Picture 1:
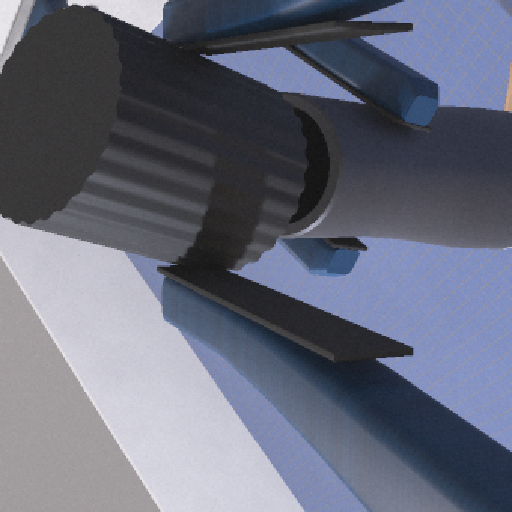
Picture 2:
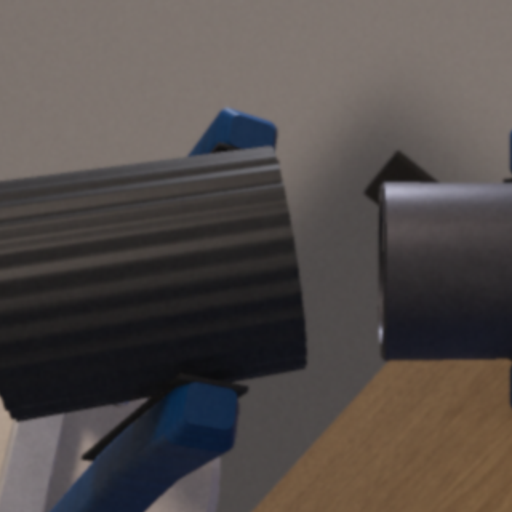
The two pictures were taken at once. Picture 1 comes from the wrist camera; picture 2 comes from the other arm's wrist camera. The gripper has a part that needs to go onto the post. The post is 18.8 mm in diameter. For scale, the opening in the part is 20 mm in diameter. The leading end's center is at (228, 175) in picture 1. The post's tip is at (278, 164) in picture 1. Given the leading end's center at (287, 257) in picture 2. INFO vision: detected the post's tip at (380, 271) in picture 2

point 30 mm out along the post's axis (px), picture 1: (106, 152)
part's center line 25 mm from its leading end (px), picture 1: (68, 119)
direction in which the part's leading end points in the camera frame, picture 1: [0.75, 0.29, 0.59]
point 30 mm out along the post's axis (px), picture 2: (88, 273)
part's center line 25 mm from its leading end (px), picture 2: (36, 296)
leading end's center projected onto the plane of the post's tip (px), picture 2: (380, 256)
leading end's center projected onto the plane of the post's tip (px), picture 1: (278, 178)

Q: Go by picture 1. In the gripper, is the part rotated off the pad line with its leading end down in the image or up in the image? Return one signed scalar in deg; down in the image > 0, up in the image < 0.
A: 16

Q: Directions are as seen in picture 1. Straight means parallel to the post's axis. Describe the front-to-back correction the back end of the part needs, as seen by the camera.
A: Leaning toward the camera

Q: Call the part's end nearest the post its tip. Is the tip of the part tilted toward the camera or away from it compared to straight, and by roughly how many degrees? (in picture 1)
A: Toward the camera, 4°

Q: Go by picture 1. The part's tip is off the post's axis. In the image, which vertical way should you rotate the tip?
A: Up

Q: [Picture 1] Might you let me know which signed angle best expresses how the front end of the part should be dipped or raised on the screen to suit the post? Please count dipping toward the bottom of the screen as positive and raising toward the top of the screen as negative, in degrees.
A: -11°

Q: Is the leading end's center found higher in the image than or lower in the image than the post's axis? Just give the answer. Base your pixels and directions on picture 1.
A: lower

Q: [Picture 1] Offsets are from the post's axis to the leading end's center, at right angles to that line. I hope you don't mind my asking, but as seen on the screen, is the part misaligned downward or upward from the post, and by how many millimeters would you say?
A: Downward, 1.7 mm

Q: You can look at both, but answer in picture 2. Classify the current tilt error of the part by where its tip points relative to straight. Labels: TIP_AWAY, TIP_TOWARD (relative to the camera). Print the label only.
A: TIP_AWAY
